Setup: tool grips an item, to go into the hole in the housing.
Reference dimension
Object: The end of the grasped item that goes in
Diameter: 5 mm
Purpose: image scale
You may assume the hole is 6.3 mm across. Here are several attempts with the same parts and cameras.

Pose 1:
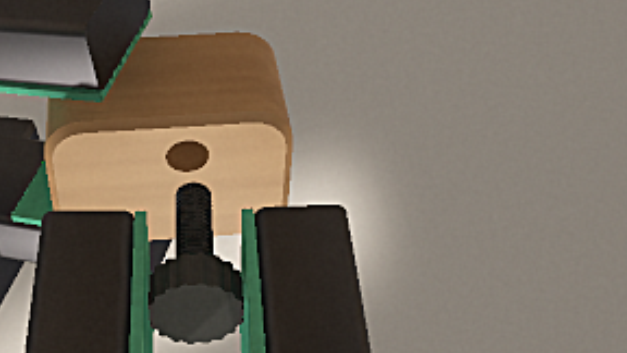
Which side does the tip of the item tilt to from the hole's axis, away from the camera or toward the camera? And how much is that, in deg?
2 deg away
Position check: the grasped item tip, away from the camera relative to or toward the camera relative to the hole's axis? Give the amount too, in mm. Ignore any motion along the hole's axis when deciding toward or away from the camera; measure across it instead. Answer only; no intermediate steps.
1.4 mm toward
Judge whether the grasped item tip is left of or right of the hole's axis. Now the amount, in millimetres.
0.2 mm right
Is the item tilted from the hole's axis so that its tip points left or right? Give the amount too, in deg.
3 deg right

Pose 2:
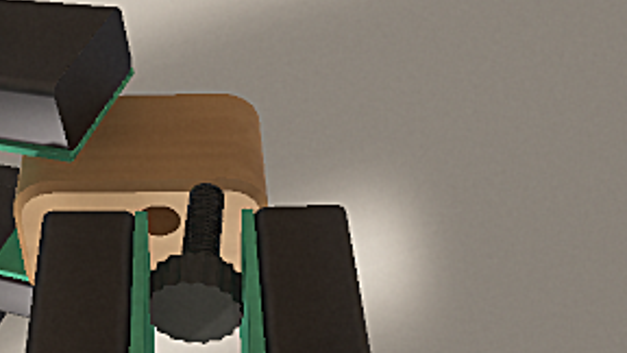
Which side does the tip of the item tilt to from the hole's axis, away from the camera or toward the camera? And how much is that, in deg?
1 deg away
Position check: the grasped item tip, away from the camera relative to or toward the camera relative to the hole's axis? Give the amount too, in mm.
5.4 mm toward
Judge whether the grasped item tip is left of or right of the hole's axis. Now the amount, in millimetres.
6.7 mm right
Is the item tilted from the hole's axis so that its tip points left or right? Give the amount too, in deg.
6 deg right

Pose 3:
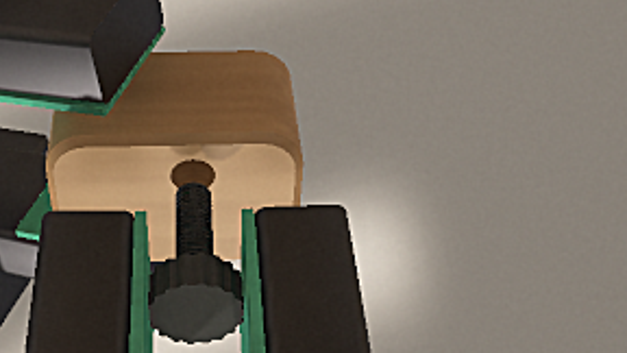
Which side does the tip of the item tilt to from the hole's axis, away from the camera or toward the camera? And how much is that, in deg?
0 deg
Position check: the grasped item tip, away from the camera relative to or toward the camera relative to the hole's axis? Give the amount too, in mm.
0.0 mm
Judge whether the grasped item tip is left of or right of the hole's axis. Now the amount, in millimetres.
0.0 mm
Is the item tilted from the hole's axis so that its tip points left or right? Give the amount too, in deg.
0 deg

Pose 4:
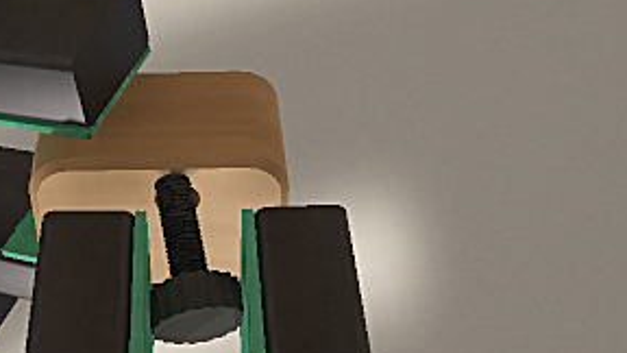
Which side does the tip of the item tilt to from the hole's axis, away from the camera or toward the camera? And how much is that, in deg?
16 deg toward
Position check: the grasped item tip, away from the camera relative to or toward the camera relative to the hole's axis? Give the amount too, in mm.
4.9 mm toward
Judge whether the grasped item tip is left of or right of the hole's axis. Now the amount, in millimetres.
0.7 mm left
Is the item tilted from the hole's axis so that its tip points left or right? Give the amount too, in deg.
9 deg left

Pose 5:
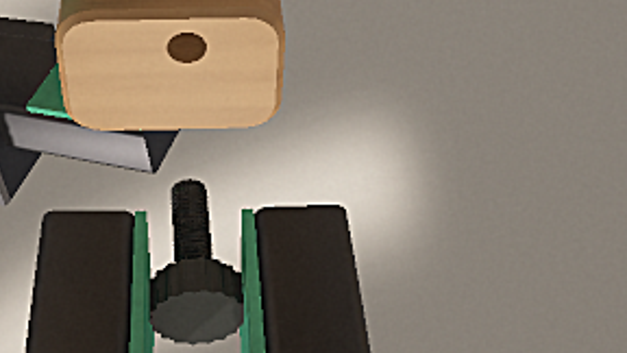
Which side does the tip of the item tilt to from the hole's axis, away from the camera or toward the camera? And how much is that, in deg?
0 deg
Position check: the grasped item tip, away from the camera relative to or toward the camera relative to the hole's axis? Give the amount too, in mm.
1.2 mm away
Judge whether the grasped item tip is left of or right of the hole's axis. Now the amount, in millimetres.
0.1 mm left
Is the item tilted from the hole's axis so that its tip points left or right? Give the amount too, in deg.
2 deg left

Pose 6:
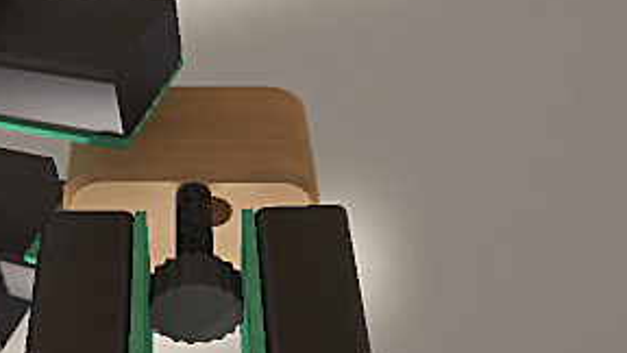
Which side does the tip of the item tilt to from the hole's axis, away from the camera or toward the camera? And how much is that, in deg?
0 deg
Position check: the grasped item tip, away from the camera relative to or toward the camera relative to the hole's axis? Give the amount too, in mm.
4.3 mm toward
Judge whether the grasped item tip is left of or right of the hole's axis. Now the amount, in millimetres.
2.2 mm left
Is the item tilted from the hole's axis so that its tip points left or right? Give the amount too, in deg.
0 deg

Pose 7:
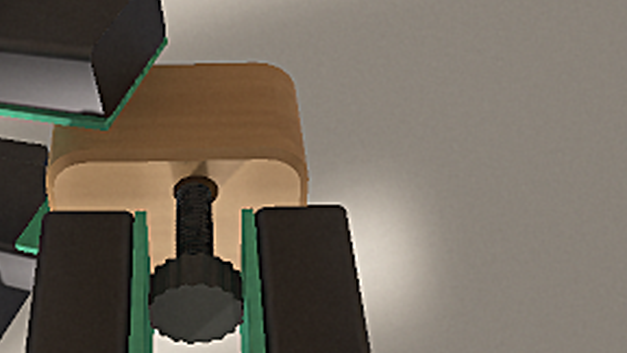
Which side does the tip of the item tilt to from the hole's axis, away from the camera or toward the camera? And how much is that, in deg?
0 deg
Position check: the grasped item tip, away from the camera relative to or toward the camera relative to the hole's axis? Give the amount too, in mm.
0.3 mm away
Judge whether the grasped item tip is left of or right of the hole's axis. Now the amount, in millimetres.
0.3 mm left
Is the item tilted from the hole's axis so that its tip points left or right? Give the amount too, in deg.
0 deg
